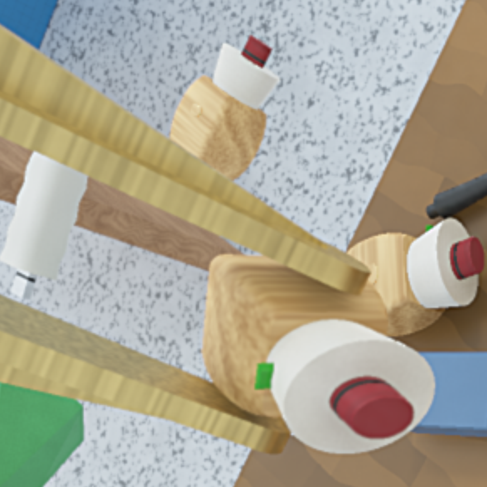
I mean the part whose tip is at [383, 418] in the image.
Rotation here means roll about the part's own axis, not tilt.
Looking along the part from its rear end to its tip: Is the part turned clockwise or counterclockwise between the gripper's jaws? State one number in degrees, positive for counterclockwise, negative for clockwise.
-20
